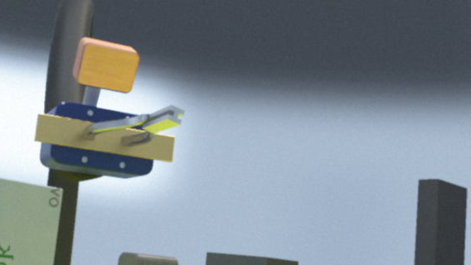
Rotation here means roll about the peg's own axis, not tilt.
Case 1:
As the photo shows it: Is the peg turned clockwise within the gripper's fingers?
Yes

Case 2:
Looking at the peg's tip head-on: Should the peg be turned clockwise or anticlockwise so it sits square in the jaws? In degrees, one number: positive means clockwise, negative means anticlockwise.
-13

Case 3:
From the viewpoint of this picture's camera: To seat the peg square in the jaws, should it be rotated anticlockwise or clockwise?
Anticlockwise
